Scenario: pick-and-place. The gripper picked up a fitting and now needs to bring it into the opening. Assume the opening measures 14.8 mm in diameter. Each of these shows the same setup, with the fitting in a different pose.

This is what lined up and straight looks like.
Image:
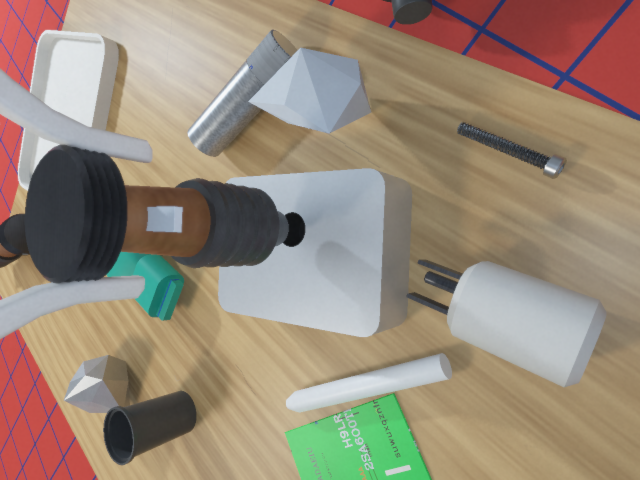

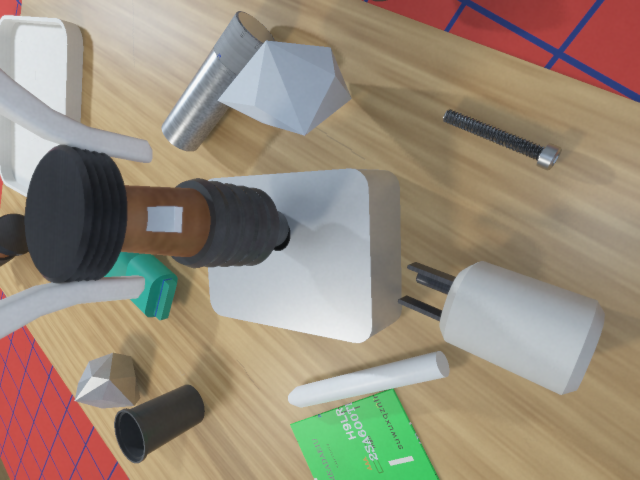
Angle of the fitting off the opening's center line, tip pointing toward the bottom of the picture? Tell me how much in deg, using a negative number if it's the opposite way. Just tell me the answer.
8

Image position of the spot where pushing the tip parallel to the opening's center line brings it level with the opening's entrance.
(276, 228)

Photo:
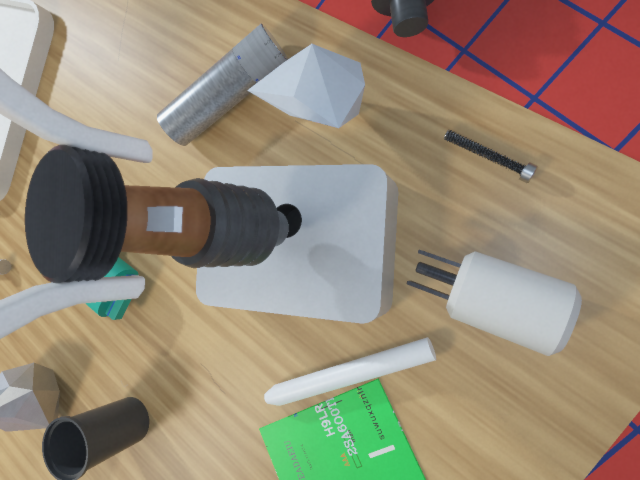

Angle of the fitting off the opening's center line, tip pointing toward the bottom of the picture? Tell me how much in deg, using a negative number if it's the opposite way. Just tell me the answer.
-5

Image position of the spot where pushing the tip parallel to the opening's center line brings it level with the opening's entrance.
(286, 230)

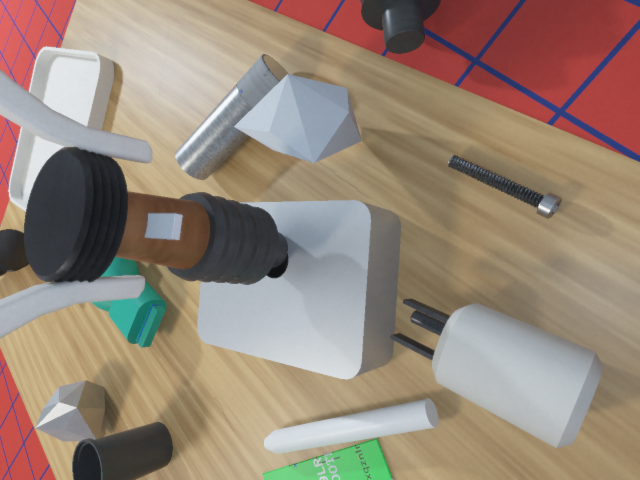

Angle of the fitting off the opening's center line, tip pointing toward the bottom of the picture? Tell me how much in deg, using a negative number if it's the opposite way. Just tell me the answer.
3

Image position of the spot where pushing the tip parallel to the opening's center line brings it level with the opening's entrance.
(276, 249)

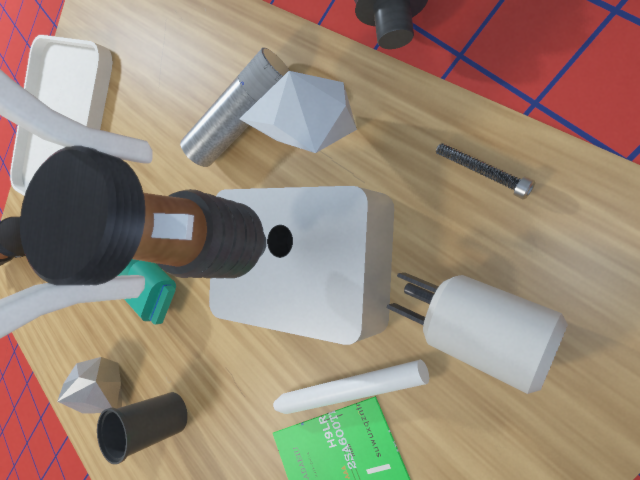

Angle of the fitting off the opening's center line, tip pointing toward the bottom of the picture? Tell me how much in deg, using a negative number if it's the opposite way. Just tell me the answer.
4

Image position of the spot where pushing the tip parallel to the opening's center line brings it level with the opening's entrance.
(277, 243)

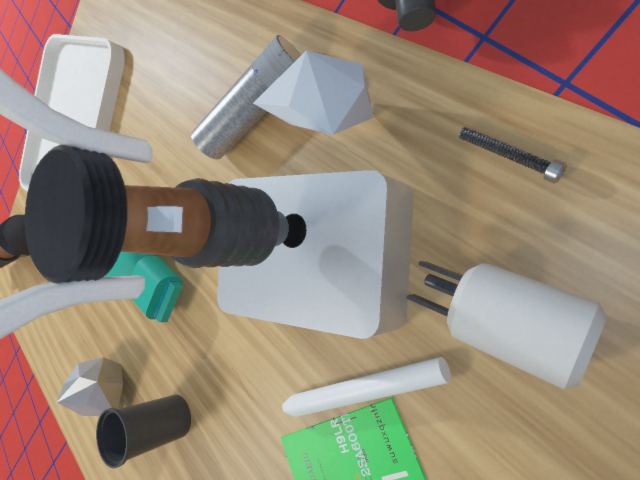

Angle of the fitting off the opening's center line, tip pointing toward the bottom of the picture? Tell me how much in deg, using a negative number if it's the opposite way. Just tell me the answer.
-2

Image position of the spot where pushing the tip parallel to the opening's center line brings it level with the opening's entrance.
(292, 230)

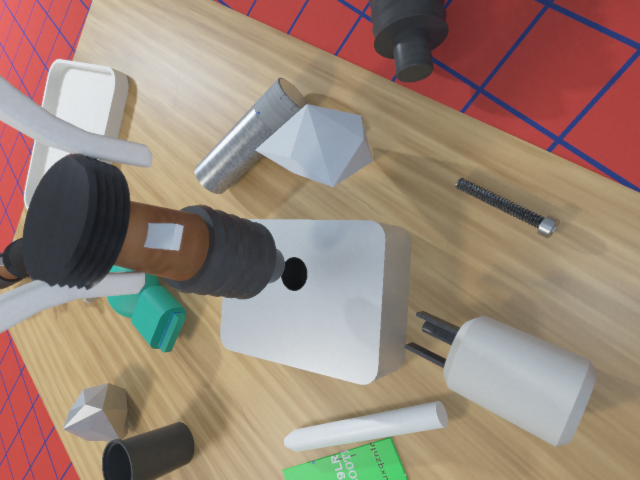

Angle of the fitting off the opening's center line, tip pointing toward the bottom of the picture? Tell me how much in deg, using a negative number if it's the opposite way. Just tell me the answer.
8

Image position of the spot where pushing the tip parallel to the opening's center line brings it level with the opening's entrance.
(296, 265)

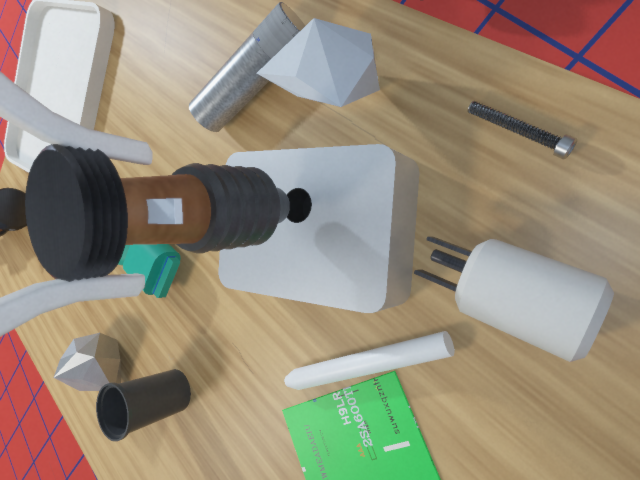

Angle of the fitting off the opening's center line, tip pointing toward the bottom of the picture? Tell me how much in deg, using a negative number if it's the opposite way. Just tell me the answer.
-7

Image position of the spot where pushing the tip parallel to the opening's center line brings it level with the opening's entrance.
(291, 207)
